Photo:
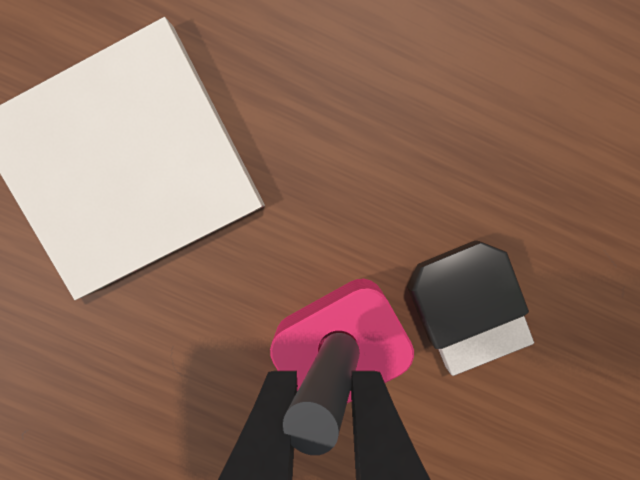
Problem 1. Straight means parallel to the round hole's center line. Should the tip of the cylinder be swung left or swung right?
It should be swung left.

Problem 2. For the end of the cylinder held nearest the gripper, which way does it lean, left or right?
left

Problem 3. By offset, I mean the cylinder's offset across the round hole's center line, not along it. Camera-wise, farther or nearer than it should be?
Nearer
